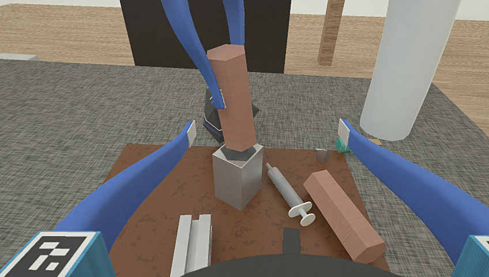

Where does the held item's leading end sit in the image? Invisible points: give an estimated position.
(240, 140)
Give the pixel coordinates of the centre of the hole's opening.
(238, 150)
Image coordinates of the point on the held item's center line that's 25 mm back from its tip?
(237, 121)
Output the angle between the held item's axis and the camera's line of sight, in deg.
51
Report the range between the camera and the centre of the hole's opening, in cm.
29.4 cm
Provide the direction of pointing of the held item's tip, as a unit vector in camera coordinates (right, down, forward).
[0.12, 0.77, 0.63]
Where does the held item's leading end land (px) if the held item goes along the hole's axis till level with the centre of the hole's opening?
(240, 145)
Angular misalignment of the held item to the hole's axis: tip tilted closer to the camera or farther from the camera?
farther
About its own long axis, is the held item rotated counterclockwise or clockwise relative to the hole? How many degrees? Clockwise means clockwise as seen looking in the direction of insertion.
23 degrees clockwise
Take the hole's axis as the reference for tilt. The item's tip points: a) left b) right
b
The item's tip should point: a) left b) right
a
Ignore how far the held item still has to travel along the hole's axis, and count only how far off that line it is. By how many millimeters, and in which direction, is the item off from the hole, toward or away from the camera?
7.5 mm away from the camera
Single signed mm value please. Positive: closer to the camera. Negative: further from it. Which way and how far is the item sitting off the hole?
-7.5
